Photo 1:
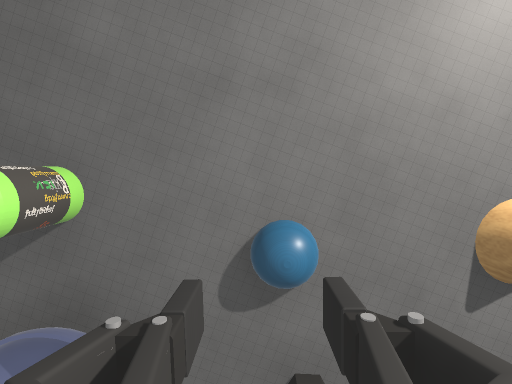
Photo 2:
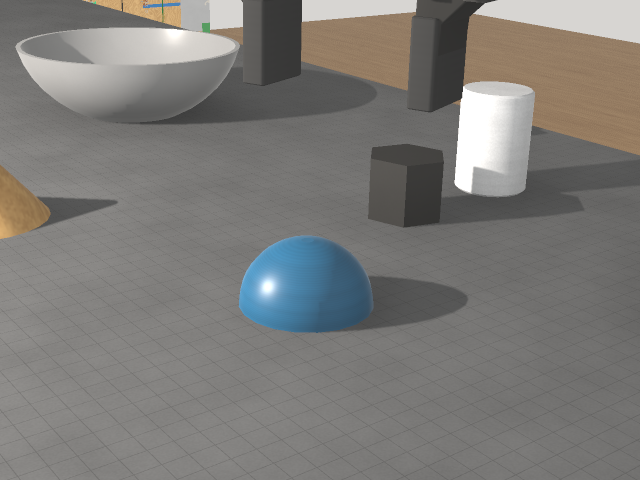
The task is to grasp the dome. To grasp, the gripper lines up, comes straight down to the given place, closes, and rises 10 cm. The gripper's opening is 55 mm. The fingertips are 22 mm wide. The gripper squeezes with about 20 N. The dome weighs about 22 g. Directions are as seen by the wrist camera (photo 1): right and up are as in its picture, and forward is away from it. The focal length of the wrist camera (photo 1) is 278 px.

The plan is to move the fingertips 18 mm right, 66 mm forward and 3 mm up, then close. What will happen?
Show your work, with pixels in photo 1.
Open fingertips: (246, 262) and (325, 260)
Their height above the table: 19 mm
Way in: clear.
The fingers overlap it by 7 mm from their tips.
They meet a corner or a slope.
That's too steep for friction to hold.
Answer: It slips out of the fingers as they lift.
